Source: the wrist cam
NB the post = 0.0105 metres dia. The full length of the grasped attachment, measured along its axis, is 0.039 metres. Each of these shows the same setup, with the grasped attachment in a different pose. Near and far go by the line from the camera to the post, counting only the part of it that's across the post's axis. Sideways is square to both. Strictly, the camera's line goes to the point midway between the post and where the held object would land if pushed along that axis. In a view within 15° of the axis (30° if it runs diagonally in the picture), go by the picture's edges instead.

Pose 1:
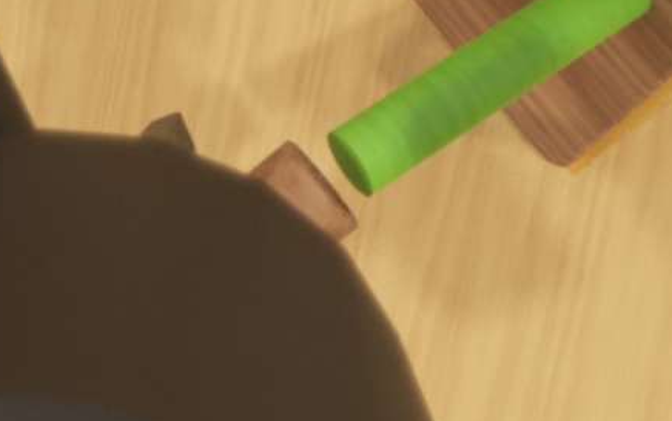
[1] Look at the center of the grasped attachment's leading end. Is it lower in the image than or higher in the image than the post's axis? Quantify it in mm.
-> Lower, 0.1 mm

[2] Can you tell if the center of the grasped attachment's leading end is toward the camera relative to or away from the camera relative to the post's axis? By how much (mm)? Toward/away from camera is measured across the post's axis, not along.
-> Toward, 0.1 mm

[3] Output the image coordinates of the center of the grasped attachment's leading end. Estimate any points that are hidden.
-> (324, 181)

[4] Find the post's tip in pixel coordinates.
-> (349, 164)

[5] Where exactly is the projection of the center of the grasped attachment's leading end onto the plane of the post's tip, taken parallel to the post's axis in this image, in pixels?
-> (349, 164)

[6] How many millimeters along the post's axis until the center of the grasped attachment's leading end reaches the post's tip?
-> 4.4 mm

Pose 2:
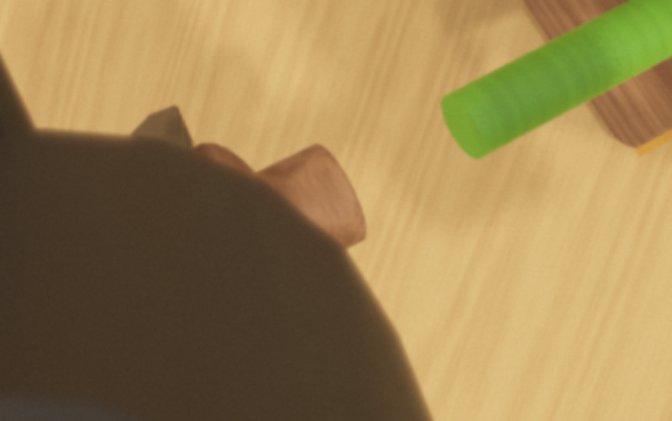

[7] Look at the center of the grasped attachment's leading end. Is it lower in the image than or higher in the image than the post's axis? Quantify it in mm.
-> 0.0 mm

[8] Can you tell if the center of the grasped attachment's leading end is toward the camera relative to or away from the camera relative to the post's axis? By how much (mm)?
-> 0.0 mm

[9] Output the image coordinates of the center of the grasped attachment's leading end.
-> (340, 191)

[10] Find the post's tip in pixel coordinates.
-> (461, 127)

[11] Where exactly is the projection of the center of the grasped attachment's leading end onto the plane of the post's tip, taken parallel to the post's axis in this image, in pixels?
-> (461, 127)

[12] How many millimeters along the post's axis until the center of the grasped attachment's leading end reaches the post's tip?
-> 20.7 mm

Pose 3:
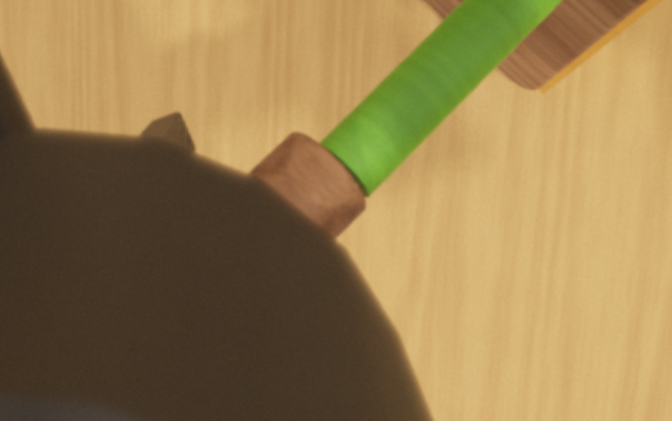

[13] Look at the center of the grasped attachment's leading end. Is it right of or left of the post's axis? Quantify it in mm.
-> Left, 1.5 mm

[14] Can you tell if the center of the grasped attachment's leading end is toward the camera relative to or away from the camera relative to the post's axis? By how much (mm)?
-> Toward, 0.6 mm

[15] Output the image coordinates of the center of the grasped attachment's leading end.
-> (328, 170)

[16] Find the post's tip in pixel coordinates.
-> (342, 171)

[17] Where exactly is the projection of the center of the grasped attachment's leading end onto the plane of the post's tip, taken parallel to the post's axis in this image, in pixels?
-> (335, 163)

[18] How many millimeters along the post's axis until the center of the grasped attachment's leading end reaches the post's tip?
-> 1.5 mm

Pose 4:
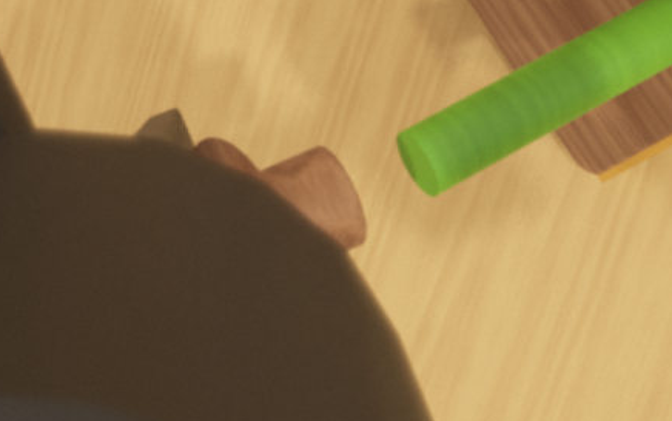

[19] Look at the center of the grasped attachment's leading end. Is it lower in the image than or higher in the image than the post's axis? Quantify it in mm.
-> Higher, 1.4 mm

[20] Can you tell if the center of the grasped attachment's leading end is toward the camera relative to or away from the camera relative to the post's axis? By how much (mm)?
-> Away, 0.5 mm

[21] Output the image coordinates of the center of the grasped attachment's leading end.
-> (341, 194)

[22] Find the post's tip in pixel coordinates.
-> (417, 164)

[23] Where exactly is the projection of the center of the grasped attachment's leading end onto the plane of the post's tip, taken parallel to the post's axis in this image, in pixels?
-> (411, 156)

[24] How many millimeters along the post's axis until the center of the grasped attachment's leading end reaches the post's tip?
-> 12.0 mm

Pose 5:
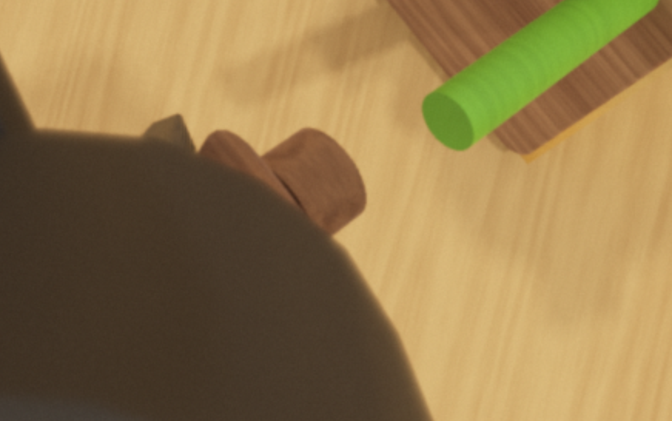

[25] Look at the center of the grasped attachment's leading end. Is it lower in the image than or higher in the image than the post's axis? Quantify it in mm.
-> Higher, 4.1 mm

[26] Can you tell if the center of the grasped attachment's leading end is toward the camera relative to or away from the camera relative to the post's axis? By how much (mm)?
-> Away, 0.1 mm

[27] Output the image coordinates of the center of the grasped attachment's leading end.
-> (330, 171)

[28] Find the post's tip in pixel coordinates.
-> (447, 121)

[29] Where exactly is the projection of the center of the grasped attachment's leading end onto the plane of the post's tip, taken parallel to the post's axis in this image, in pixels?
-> (431, 100)

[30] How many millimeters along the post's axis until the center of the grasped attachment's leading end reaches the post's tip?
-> 22.2 mm

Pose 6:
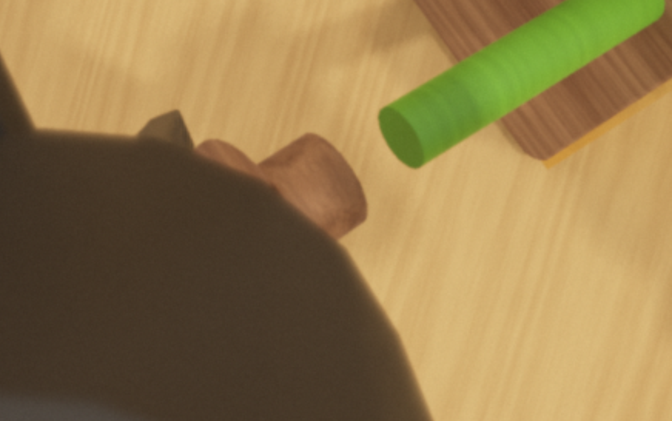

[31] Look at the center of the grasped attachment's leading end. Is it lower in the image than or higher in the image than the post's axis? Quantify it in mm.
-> Higher, 0.1 mm

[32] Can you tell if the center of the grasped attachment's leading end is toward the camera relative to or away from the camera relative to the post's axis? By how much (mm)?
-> Toward, 0.2 mm

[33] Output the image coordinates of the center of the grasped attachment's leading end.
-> (334, 177)

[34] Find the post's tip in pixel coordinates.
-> (400, 138)

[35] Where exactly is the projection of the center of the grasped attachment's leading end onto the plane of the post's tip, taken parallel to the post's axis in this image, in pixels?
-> (400, 137)

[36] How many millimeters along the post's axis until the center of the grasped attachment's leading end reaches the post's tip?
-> 12.3 mm

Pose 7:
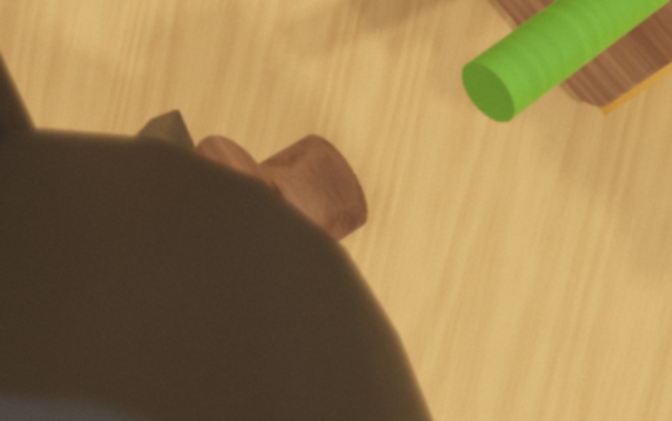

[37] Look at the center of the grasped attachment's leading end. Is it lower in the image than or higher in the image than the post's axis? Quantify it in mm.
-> Higher, 2.7 mm

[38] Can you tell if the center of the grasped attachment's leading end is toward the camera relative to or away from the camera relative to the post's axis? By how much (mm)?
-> Away, 5.4 mm

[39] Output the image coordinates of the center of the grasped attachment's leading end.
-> (336, 179)

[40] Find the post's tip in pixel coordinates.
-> (487, 92)

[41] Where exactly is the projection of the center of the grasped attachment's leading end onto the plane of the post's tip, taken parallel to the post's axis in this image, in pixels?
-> (461, 89)

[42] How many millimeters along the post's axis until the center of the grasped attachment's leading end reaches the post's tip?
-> 25.4 mm
